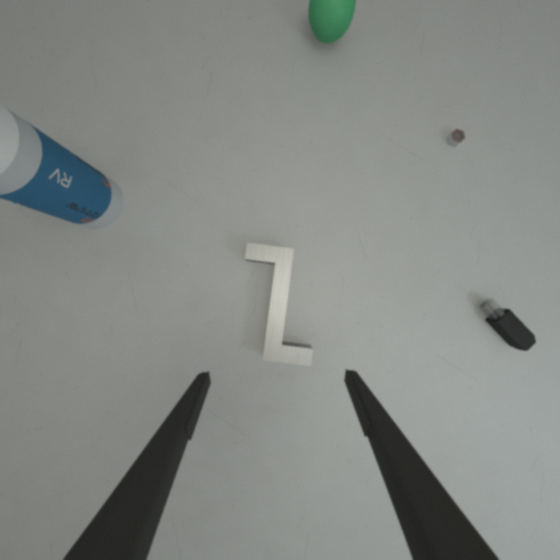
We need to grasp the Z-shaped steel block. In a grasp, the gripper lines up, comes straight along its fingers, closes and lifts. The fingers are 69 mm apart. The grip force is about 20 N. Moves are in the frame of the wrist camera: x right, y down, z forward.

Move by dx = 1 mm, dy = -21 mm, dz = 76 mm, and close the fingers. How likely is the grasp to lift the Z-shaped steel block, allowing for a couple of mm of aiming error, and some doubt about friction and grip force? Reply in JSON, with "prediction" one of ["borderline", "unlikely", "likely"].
{"prediction": "borderline"}

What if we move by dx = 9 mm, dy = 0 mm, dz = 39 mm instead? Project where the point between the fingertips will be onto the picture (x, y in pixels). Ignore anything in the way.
(290, 350)
